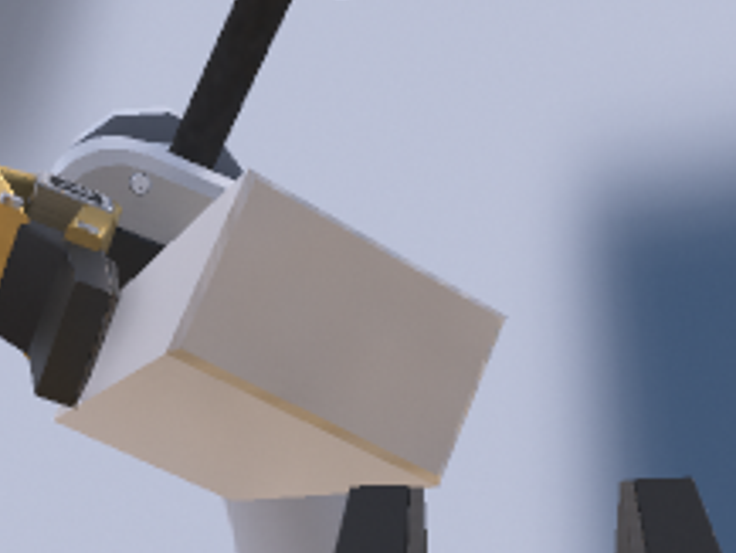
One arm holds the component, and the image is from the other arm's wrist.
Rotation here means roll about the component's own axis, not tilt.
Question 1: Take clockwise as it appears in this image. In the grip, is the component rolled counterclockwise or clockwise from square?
clockwise
